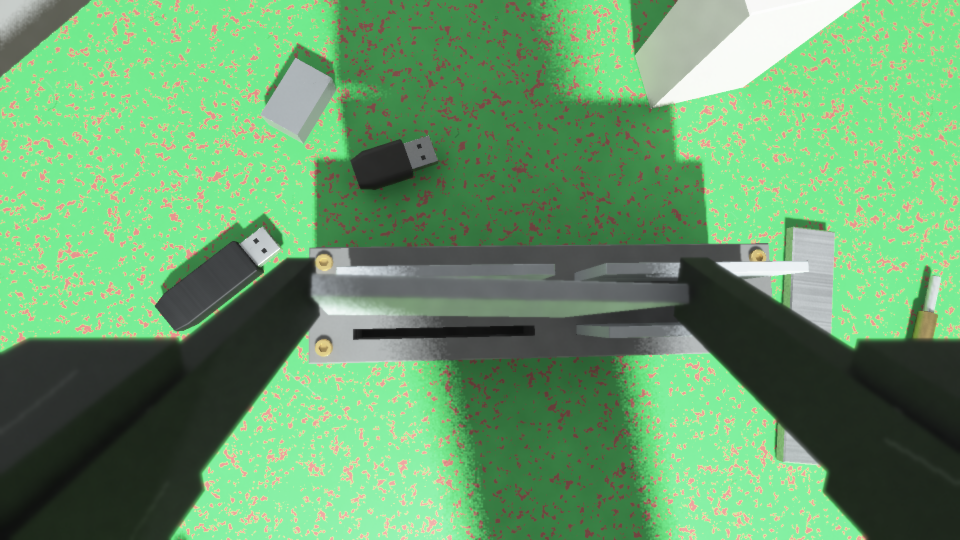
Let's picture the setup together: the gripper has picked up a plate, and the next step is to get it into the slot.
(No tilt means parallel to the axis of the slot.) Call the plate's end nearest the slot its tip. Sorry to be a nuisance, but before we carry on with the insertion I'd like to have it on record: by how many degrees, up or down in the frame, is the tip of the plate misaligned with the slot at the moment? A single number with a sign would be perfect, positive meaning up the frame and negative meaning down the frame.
-3°
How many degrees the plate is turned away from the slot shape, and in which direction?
2° clockwise
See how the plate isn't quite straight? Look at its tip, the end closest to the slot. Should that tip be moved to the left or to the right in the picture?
Right
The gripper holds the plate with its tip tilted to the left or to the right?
The tip is tilted to the left.
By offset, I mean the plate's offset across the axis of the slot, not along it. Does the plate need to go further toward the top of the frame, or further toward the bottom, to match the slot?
Further toward the bottom
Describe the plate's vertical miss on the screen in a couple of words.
Too far up
